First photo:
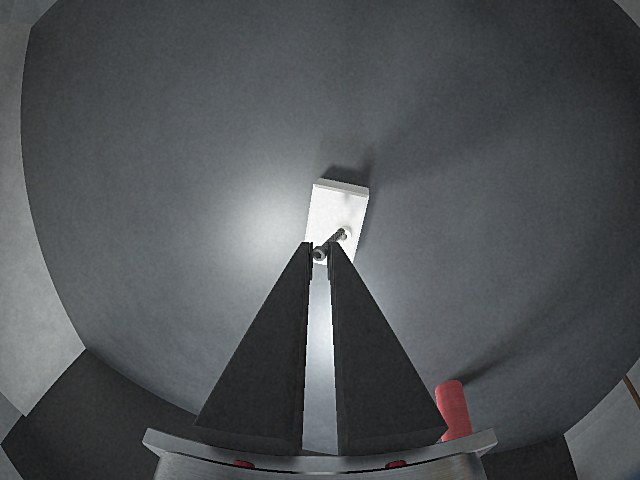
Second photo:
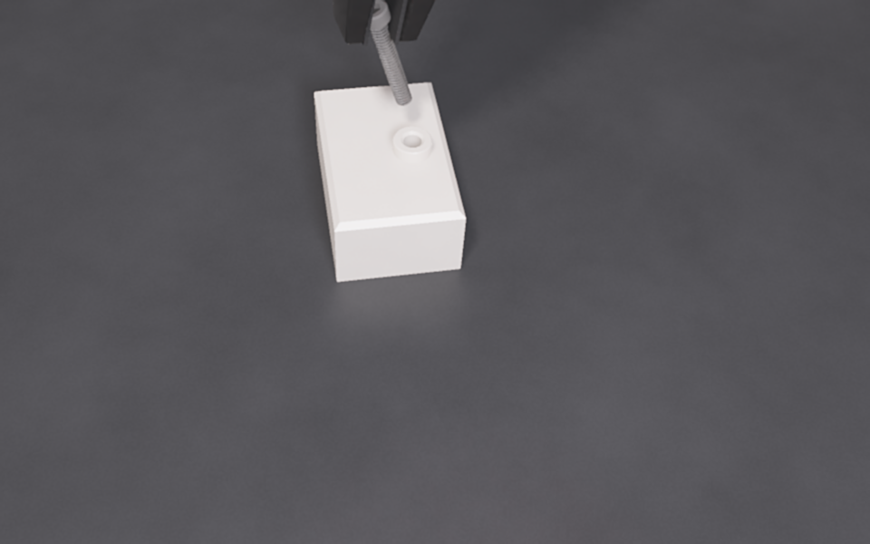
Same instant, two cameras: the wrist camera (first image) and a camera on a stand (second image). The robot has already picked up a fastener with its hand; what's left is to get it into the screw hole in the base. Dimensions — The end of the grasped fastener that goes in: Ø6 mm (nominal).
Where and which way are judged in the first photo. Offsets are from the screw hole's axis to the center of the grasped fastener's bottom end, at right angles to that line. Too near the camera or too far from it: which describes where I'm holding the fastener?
Too near the camera.
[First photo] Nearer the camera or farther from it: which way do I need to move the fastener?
Farther from it.
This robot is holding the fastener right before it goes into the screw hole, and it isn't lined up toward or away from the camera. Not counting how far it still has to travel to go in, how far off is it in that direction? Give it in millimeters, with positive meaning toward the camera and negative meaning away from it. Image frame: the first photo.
+8.7 mm
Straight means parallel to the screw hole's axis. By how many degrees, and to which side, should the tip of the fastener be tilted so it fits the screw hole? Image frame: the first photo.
15° to the left
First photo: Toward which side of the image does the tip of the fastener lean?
Right
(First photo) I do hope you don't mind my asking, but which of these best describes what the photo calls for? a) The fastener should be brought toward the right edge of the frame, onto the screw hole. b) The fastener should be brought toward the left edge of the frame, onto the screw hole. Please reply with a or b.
a
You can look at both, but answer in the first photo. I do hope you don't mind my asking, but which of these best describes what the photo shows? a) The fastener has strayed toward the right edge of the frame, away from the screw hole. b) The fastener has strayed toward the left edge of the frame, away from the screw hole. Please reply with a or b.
b
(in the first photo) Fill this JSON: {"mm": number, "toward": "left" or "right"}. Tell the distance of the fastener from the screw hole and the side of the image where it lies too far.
{"mm": 1.8, "toward": "left"}
